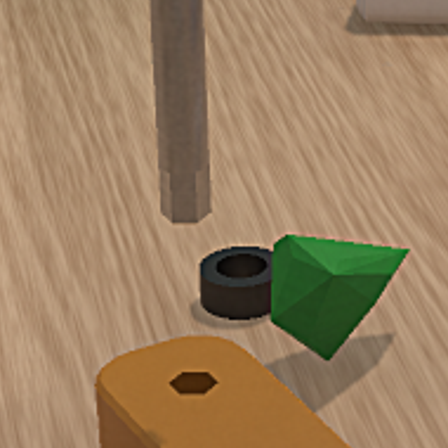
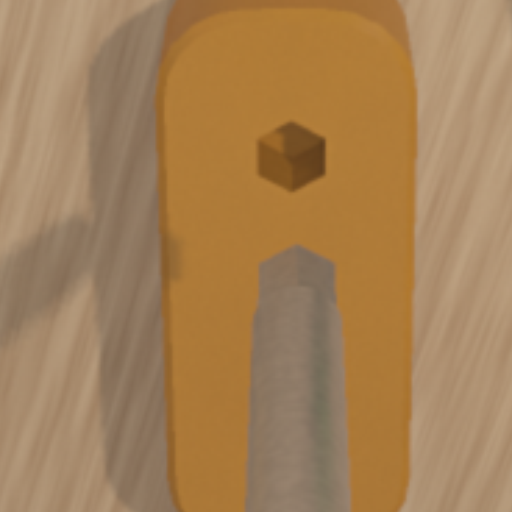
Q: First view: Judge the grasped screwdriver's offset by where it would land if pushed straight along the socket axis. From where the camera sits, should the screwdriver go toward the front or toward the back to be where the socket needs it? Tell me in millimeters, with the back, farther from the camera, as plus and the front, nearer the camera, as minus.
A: -0.7 mm
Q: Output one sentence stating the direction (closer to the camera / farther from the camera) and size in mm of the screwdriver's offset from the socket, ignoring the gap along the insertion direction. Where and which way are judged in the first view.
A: The screwdriver is 0.7 mm farther from the camera.
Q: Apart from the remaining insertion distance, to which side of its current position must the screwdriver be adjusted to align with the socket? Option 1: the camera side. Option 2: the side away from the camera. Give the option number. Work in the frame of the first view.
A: 1
